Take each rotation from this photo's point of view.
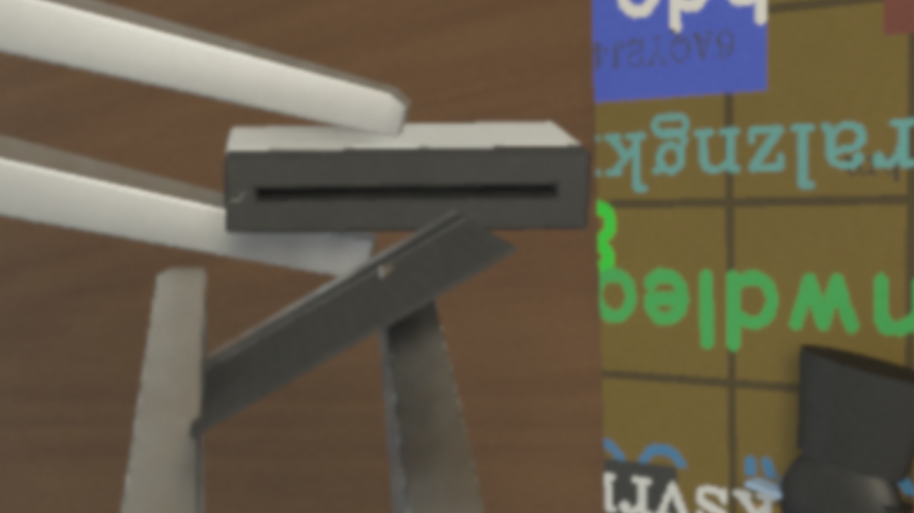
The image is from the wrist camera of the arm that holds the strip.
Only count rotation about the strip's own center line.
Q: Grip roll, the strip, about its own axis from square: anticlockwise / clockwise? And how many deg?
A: 30° anticlockwise
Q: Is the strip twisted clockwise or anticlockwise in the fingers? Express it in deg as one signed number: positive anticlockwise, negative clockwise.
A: 30
